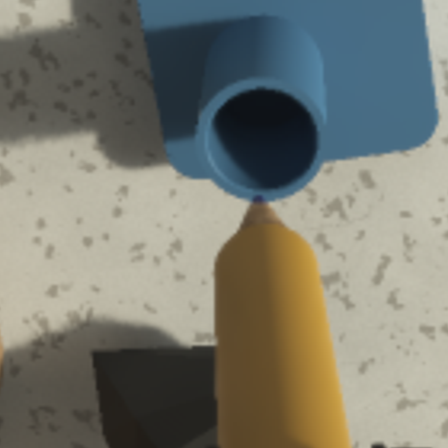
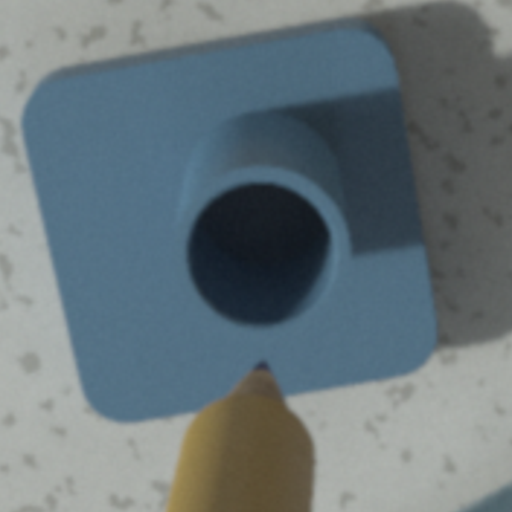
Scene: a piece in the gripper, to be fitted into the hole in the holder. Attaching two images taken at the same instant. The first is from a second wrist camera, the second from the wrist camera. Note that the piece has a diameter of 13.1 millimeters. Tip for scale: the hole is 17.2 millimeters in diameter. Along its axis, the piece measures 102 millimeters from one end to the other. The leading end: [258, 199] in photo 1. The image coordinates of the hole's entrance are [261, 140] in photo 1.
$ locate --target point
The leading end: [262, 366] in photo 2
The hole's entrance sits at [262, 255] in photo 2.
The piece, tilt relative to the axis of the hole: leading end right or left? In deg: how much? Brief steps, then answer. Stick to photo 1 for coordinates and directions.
Leading end at [258, 199]
50 mm back along its center line: [273, 348]
If it were straight, that would be at [251, 367]
The difference has a component of 21.3 px right
At about 8.95 px/mm, that's 21.3 / 8.95 = 2.4 mm
Its rear end leans asin(2.4 / 50) = 3° that way, so its leading end points left
So: left, 3 deg

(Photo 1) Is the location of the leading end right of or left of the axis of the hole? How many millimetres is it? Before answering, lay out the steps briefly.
Leading end at [258, 199], hole at [261, 140]
Gap along the axis ≈ 34.0 mm
Pushed straight in, it lands at [261, 118]
Its miss has a component of 1.0 px left
Scale that way ≈ 6.31 px/mm
Offset = 1.0 / 6.31 = 0.2 mm
So: left, 0.2 mm

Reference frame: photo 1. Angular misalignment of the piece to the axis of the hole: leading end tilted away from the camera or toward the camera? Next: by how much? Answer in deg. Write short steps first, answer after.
If it were straight, the piece would be seen about 22° from end-on
It's seen about 20° from end-on
Its rear end leans 22 - 20 = 2° toward the camera, so its leading end points away from the camera
So: away, 2 deg

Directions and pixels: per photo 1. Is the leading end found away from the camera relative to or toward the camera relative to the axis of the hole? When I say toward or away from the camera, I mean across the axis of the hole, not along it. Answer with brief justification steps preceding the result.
Photo 1: leading end at [258, 199], hole at [261, 140]
Photo 2: leading end at [262, 366], hole at [262, 255]
Let g be the gap along the axis, d the offset away from photo 1's camera, and s the offset to the right in photo 1
s ≈ -0.2 mm
In photo 1 it looks 8.1 mm out along the axis: 0.34 g + 0.94 d = 8.1
In photo 2 it looks 11.6 mm out along the axis: 0.23 g - 0.97 d + 0.01 s = 11.6
Solving: g = 34.4 mm, d = -3.8 mm
So: toward
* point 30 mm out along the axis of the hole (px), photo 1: [259, 213]
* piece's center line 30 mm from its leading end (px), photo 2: [246, 468]
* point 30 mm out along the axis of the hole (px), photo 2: [261, 321]
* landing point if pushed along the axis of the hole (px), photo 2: [263, 287]

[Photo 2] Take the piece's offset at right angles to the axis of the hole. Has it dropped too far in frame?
Yes
